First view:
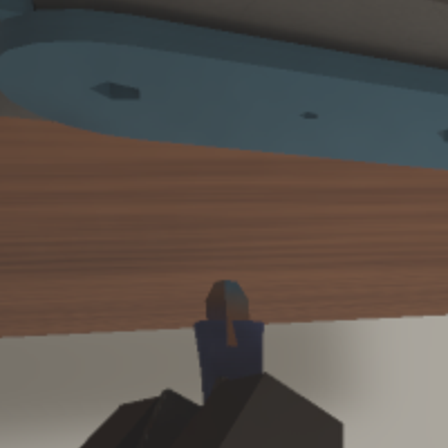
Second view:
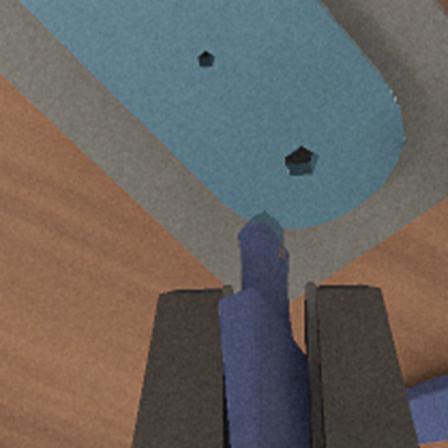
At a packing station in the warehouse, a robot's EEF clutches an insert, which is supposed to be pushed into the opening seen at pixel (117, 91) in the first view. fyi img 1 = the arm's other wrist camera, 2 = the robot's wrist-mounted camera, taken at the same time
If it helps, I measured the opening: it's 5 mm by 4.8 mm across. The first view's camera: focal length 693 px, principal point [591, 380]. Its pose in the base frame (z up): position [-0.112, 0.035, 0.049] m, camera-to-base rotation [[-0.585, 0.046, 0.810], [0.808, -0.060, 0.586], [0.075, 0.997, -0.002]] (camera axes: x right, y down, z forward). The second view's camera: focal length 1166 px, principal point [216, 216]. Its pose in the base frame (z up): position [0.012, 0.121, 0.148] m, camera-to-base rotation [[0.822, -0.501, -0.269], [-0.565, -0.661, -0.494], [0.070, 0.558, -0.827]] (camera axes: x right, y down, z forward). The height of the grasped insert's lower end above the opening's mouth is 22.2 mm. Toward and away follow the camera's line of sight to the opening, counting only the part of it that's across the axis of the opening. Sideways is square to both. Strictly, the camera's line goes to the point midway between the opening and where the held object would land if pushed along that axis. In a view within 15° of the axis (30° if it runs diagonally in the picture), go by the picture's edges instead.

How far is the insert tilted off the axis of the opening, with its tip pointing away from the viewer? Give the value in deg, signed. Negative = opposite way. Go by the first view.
6.8
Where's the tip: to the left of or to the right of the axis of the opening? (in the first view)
Right
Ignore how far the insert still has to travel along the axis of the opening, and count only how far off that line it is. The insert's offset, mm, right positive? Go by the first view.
9.5 mm
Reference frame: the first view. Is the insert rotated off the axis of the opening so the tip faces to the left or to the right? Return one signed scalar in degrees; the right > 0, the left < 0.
0.5
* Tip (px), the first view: [226, 282]
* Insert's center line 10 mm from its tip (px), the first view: [232, 365]
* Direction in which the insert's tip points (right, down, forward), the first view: [-0.13, -0.99, 0.11]
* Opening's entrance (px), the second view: [301, 162]
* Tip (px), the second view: [263, 219]
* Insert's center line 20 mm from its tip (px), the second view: [266, 338]
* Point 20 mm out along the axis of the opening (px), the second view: [322, 246]
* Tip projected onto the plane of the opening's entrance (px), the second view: [246, 126]
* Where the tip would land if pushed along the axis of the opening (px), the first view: [212, 96]
